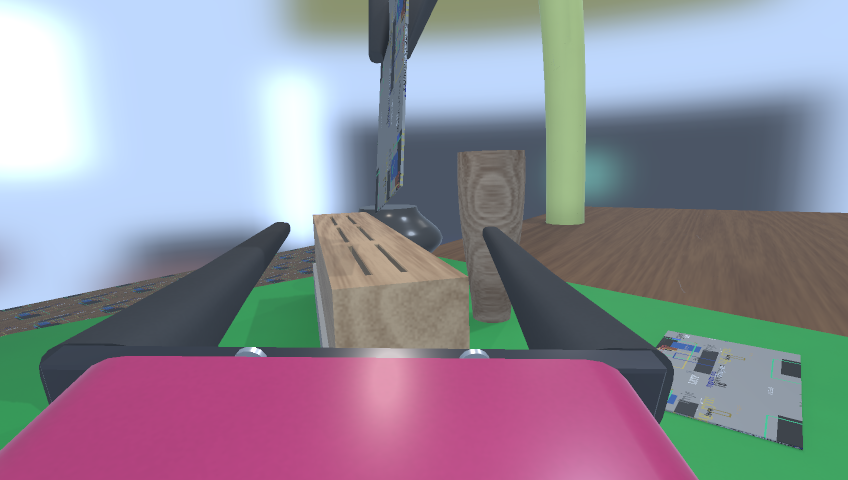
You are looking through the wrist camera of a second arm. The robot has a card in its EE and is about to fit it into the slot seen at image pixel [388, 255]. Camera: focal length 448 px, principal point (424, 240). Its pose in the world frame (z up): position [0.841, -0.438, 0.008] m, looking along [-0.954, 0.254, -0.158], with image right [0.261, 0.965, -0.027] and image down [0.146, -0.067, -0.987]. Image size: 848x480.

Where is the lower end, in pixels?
(386, 202)
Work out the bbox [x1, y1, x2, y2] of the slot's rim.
[373, 243, 407, 271]
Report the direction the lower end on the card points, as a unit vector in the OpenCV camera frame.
[-0.03, 0.99, -0.11]
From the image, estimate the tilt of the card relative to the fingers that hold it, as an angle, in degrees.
28°
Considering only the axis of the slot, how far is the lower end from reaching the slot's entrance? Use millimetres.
18.8 mm
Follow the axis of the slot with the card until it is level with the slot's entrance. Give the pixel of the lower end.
(388, 252)
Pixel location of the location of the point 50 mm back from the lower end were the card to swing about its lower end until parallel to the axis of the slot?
(380, 58)
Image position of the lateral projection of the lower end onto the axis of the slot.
(385, 203)
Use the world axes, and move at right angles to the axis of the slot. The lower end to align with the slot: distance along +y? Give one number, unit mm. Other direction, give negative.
-1.3
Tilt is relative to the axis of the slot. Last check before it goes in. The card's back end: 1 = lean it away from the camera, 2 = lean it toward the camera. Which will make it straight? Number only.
2
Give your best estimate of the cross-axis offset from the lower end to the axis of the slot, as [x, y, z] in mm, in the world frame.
[5.5, -1.3, 0.0]
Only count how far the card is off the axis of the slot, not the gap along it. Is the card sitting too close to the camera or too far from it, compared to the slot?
Too far
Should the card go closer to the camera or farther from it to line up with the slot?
Closer
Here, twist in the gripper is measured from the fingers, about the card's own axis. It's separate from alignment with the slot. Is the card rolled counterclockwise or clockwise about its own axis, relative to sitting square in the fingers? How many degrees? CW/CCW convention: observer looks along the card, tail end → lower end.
counterclockwise, 26°
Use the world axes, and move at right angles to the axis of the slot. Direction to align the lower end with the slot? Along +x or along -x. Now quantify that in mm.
+x, 5.5 mm
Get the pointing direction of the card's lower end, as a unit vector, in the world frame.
[0.24, -0.12, -0.96]
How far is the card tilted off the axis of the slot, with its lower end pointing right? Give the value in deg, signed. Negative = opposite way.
-4
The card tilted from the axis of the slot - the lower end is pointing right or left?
left
